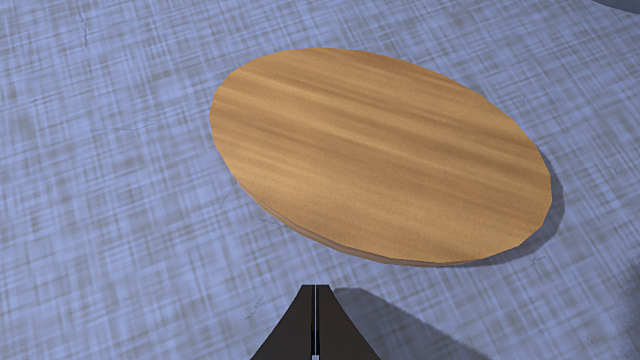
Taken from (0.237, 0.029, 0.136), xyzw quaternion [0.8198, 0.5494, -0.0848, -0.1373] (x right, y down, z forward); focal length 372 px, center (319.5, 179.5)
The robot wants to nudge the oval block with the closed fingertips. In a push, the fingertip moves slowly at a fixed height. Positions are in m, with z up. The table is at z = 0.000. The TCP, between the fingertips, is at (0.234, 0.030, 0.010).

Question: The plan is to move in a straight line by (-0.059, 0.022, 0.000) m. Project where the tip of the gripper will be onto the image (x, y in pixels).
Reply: (311, 122)

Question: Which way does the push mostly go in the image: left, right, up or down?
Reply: up

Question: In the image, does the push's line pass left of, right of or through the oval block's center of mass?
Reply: Left of it

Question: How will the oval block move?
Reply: It slides, and turns clockwise by about 35° (seen from above).
